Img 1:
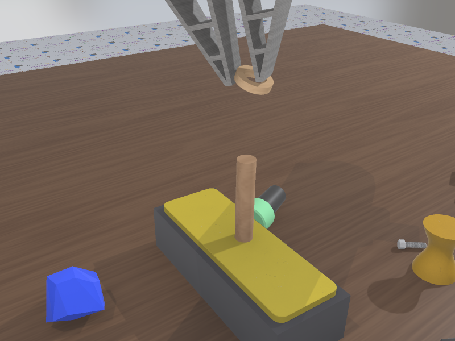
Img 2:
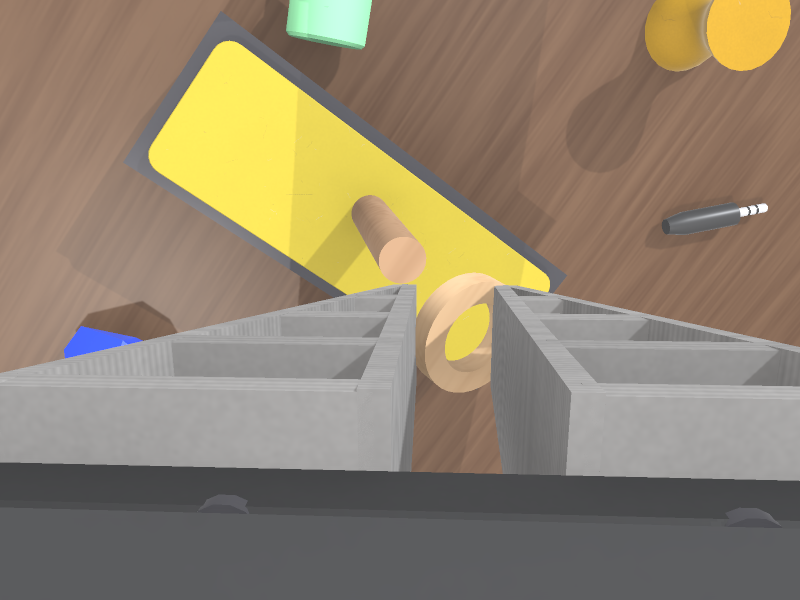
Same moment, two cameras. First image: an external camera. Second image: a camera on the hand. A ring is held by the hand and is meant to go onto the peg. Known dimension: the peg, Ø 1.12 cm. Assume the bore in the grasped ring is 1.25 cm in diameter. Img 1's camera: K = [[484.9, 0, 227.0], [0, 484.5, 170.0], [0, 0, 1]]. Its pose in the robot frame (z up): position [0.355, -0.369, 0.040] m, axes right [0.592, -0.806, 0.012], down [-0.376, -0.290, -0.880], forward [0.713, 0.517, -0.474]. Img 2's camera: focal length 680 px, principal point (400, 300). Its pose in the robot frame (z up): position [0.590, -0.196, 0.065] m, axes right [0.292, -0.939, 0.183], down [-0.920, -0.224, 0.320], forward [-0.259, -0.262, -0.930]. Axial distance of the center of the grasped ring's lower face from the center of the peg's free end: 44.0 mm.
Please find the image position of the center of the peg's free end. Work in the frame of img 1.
(246, 159)

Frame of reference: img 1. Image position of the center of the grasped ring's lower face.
(252, 83)

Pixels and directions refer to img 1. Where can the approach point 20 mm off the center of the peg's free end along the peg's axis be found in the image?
(247, 126)

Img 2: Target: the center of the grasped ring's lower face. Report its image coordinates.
(460, 327)

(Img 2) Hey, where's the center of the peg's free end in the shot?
(402, 260)

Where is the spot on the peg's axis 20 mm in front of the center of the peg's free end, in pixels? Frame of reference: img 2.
(421, 286)

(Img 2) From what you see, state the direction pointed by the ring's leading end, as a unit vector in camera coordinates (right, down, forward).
[-0.51, -0.37, 0.78]

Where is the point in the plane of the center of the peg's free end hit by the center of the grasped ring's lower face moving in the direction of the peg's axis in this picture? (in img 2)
(409, 259)

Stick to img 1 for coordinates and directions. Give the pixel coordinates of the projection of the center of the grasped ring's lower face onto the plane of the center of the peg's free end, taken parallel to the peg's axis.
(249, 159)

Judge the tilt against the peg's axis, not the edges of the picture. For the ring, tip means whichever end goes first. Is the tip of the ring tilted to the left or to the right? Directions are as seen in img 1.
The tip is tilted to the left.

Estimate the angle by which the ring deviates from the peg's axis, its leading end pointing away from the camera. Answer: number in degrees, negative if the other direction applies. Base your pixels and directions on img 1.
11.2

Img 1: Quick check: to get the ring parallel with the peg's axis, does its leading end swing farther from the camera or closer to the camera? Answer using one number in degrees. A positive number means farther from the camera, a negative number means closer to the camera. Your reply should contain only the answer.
-11.2

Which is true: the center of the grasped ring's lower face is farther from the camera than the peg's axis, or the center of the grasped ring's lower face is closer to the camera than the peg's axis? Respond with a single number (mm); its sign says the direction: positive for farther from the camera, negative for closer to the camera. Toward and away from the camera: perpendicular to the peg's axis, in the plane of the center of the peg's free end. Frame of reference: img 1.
-0.3
